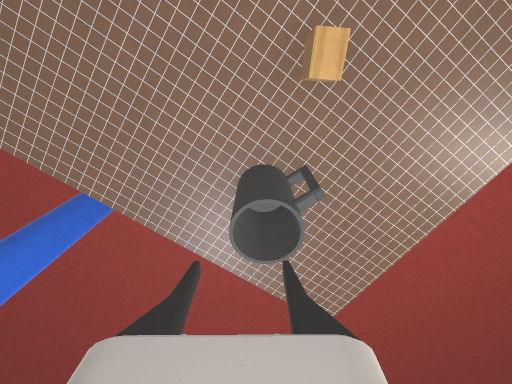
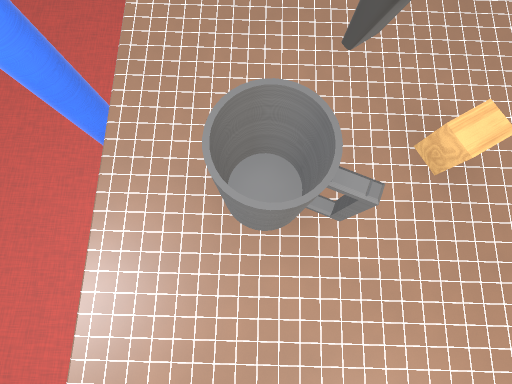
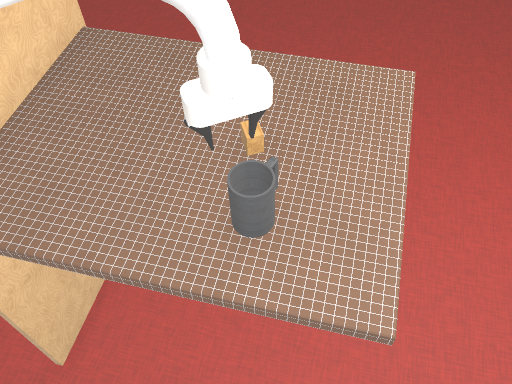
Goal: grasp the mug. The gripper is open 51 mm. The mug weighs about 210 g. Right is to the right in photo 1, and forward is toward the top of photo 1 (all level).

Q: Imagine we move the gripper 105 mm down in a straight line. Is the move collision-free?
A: No.
